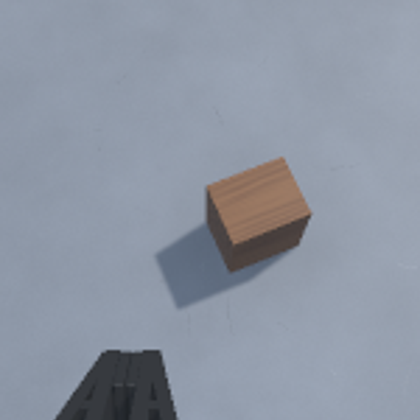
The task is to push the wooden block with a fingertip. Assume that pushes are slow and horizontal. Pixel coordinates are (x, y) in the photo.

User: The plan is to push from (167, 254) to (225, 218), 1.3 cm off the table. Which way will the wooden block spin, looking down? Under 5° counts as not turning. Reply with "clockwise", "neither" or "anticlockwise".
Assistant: clockwise
